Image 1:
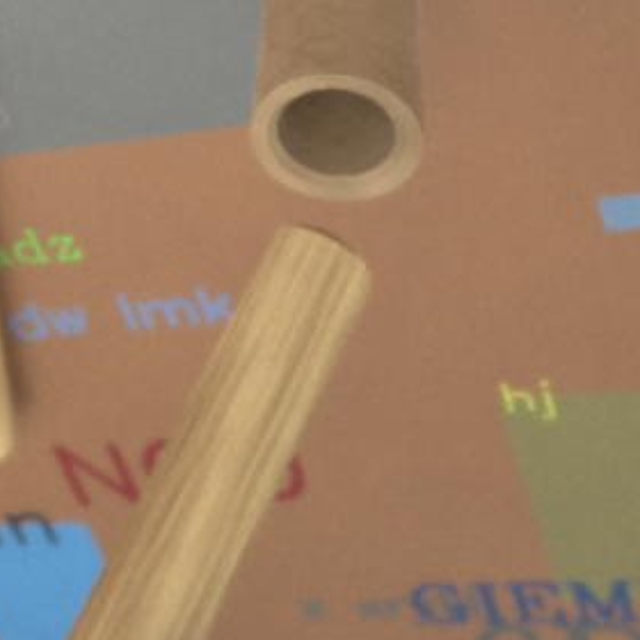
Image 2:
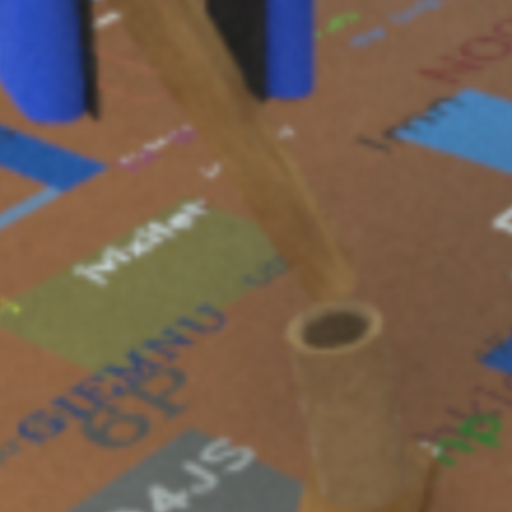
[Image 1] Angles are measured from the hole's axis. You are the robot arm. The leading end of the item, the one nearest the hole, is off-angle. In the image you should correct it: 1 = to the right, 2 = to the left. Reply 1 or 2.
2
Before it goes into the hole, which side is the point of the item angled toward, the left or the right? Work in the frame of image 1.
It's angled toward the right.
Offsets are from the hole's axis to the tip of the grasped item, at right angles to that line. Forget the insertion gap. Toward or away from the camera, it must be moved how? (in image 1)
Toward the camera
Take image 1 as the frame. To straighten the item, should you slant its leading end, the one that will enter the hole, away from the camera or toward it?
away
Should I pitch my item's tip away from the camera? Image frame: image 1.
Yes.
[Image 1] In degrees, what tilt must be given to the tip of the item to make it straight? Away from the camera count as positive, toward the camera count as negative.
+18°
